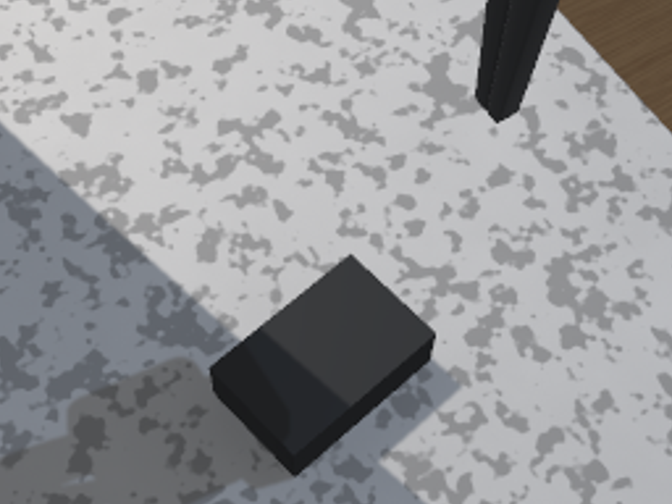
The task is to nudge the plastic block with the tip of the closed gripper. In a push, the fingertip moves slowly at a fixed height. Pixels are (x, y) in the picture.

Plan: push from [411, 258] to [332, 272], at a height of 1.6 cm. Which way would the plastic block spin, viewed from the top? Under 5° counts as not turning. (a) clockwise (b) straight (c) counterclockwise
c
